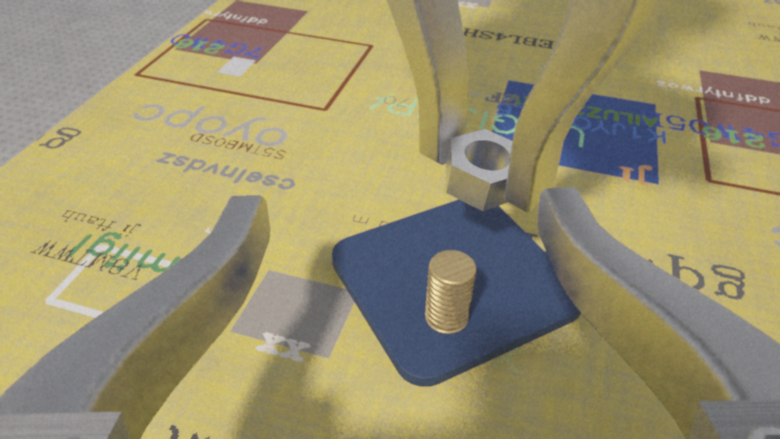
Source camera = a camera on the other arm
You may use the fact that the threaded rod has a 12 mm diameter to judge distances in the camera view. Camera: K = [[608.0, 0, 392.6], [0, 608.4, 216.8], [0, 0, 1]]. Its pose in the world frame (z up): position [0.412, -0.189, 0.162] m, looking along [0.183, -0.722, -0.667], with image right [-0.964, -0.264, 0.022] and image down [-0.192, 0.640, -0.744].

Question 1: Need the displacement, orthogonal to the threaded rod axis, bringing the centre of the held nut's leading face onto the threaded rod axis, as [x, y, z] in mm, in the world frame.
[1.7, 27.9, 0.0]
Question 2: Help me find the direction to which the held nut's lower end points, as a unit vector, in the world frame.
[0.09, -0.05, -0.99]
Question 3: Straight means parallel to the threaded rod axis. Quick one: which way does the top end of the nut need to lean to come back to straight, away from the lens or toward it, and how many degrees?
Away from the lens, 3°
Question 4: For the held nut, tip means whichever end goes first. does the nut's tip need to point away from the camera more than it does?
no
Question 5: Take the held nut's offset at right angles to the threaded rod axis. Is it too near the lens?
No
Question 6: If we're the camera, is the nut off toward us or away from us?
away from us
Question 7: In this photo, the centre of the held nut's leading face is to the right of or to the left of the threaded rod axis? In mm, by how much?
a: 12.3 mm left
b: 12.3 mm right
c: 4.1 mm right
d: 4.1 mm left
c
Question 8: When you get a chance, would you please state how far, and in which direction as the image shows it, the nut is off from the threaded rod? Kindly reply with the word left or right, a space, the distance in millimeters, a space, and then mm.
right 4.1 mm
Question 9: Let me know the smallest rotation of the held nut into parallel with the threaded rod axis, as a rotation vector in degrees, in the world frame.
[3, 5, 0]
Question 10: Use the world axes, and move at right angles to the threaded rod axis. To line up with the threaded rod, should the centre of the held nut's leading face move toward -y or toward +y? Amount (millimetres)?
27.9 mm +y
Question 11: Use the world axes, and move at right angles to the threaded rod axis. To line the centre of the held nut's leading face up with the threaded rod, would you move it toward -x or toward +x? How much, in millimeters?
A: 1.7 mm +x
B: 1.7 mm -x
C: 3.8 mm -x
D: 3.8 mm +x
A
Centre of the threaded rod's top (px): (452, 265)
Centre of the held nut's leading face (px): (480, 183)
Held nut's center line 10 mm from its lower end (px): (487, 155)
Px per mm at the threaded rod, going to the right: 4.0
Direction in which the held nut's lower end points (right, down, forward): [-0.09, 0.69, 0.72]
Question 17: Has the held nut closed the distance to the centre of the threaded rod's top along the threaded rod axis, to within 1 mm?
No
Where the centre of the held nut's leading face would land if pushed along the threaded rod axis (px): (477, 197)
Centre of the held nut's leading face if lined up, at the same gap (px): (454, 250)
